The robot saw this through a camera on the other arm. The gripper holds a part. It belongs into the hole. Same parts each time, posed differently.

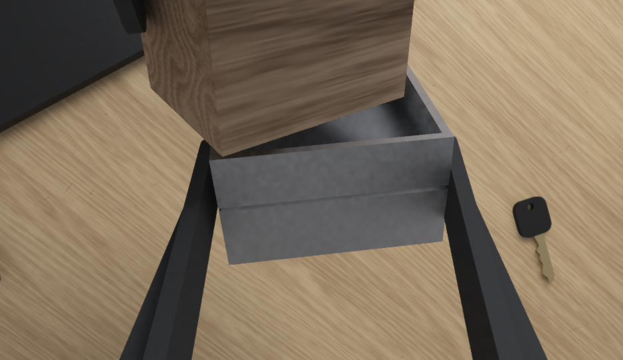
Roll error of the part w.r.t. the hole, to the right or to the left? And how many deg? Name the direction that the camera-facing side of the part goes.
right, 28.7 degrees
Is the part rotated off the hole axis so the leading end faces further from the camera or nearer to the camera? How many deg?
nearer, 0.1 degrees
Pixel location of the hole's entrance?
(321, 103)
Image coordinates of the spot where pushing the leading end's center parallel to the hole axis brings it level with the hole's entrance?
(277, 107)

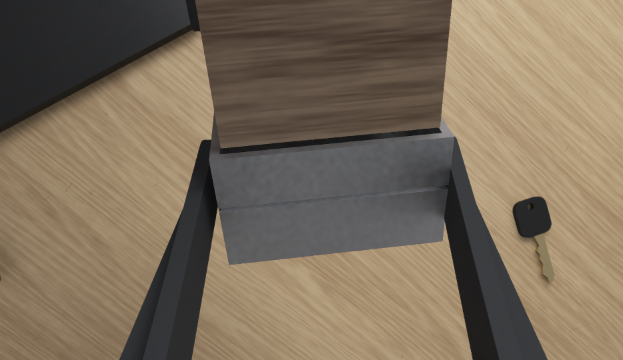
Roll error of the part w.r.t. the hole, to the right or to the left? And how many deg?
0.0 degrees
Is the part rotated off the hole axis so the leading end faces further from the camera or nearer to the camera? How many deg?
0.0 degrees
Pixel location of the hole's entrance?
(321, 103)
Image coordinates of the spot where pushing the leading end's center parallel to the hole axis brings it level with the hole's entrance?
(321, 103)

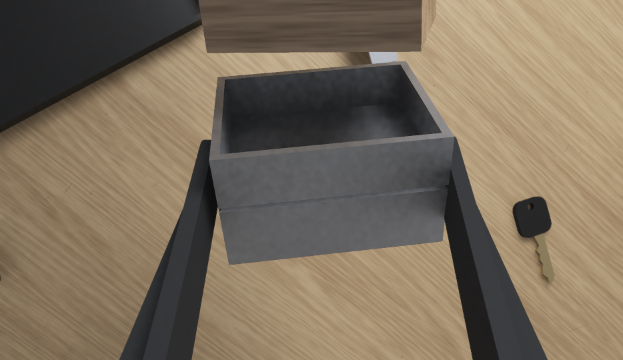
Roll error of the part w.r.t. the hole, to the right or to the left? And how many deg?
left, 21.2 degrees
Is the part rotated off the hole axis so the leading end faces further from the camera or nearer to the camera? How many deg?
nearer, 8.5 degrees
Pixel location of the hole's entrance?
(321, 103)
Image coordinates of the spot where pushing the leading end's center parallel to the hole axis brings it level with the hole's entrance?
(331, 87)

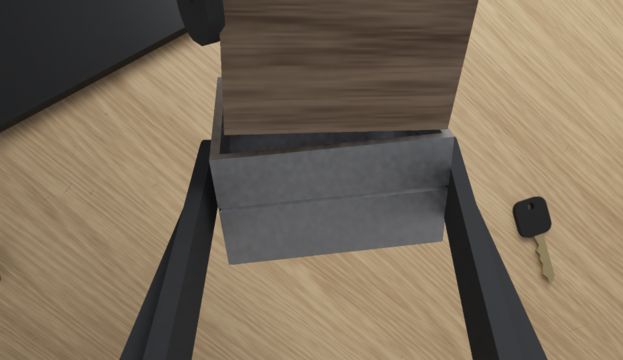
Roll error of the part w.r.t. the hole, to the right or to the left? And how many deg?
right, 2.6 degrees
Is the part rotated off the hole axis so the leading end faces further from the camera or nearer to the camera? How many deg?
further, 1.6 degrees
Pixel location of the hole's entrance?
(321, 103)
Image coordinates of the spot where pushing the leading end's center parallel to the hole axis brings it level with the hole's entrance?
(325, 107)

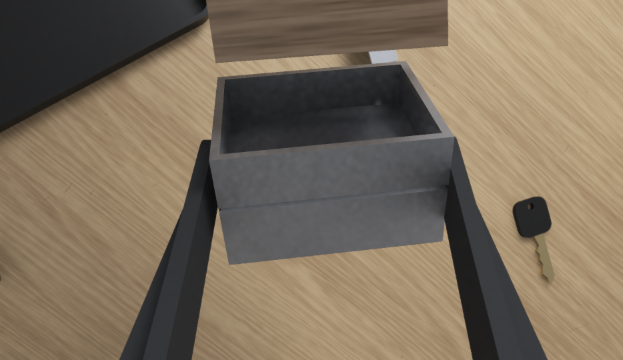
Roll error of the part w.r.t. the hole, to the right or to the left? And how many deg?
left, 15.2 degrees
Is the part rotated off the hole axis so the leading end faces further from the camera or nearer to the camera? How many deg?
nearer, 15.7 degrees
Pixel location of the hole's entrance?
(321, 103)
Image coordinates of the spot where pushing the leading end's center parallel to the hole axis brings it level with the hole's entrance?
(341, 98)

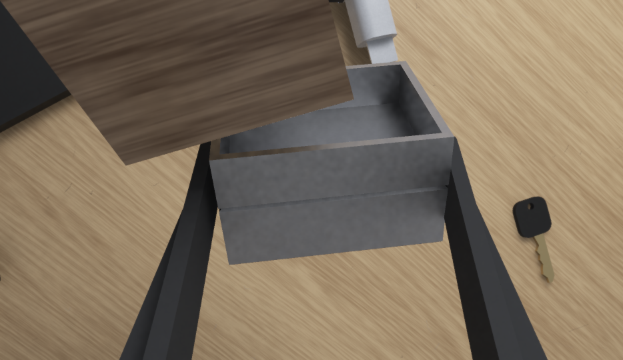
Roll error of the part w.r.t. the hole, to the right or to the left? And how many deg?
0.0 degrees
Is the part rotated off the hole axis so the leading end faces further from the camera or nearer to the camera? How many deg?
further, 12.6 degrees
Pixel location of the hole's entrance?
(321, 103)
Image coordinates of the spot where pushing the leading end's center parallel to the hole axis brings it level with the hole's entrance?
(241, 122)
